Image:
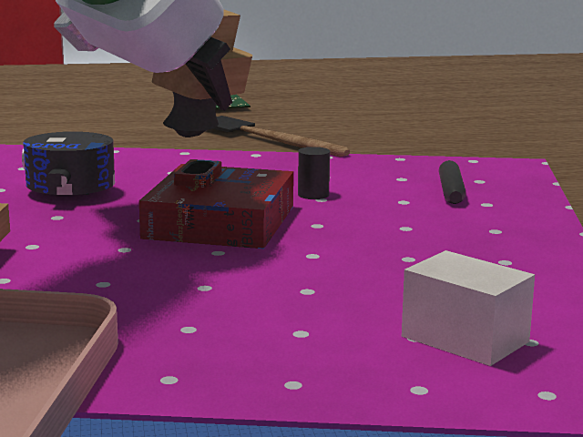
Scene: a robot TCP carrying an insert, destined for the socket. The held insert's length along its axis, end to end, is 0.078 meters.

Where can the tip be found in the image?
(188, 134)

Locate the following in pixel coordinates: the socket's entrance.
(198, 167)

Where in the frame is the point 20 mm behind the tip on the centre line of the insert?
(195, 103)

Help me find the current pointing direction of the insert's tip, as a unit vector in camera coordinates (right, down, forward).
[-0.23, 0.92, 0.33]

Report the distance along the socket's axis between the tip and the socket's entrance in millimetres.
18.2 mm

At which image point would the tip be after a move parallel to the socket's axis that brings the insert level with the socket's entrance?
(189, 162)

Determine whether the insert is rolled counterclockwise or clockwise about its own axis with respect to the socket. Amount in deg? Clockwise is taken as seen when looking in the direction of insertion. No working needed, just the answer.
19° clockwise

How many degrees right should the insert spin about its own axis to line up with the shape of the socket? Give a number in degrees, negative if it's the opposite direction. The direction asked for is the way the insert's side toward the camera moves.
+19

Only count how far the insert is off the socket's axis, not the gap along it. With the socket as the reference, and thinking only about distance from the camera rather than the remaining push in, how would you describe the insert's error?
Further from the camera than the target

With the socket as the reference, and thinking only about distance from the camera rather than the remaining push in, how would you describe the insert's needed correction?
Closer to the camera

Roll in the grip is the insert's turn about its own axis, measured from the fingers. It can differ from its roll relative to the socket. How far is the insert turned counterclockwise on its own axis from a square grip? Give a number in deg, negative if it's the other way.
+17

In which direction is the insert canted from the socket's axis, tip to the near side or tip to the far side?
far side

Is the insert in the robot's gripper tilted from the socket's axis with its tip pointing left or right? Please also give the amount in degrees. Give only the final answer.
12° left

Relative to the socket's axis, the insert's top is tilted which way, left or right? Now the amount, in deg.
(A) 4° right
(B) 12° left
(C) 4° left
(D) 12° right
D
